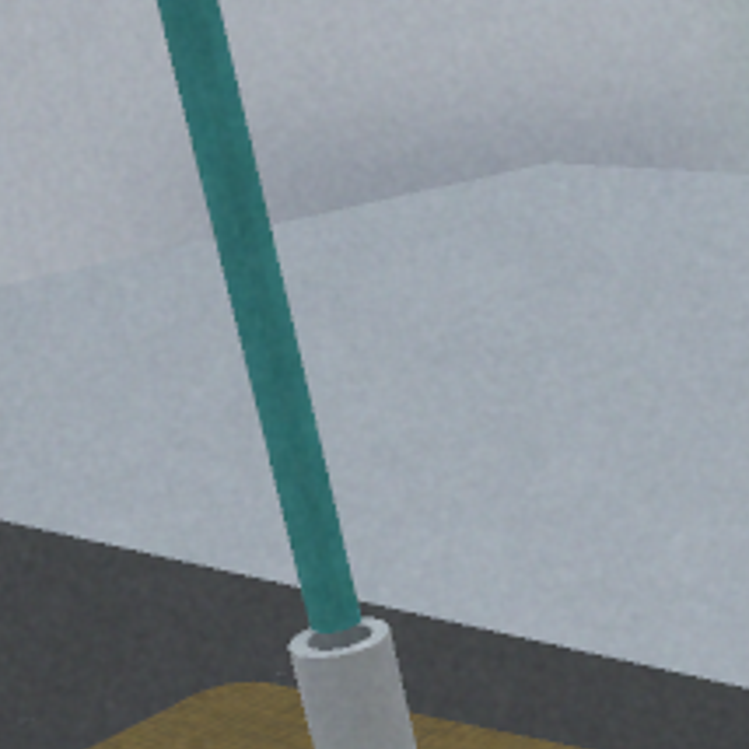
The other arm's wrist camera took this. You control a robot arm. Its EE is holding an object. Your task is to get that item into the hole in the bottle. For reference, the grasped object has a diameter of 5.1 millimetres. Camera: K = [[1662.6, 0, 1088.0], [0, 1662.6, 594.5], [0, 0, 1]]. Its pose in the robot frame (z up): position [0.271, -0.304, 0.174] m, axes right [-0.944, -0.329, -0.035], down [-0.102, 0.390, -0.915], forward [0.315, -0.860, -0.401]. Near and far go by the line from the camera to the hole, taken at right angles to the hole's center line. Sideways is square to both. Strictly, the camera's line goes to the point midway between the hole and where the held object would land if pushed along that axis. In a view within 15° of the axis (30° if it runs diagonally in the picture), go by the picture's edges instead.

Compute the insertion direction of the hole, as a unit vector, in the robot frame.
[0.00, 0.00, -1.00]
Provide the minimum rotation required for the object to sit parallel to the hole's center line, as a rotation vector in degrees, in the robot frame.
[0, 0, 0]
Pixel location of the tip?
(336, 623)
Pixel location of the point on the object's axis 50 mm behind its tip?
(221, 140)
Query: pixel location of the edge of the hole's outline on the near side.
(342, 648)
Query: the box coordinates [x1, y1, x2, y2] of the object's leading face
[310, 613, 361, 633]
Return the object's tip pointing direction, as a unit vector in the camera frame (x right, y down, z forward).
[0.04, 0.92, 0.40]
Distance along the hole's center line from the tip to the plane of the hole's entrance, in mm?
1.6 mm
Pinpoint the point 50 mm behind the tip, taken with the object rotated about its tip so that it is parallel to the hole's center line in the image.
(221, 140)
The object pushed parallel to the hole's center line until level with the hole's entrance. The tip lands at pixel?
(339, 637)
